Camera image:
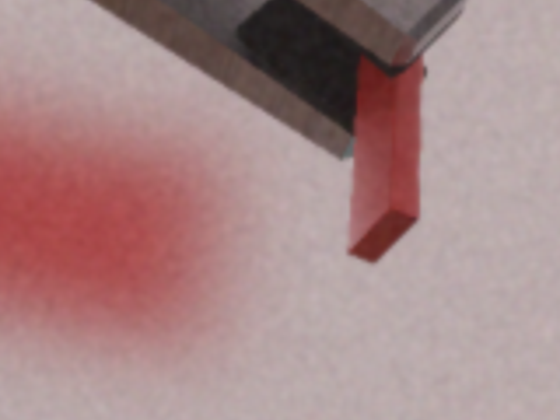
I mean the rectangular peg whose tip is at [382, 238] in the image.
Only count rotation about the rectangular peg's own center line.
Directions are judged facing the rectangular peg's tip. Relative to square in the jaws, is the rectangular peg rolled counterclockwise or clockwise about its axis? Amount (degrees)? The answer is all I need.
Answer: 15° clockwise

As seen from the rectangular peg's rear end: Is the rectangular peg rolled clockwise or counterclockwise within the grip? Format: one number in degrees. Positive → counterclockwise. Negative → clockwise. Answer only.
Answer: 15
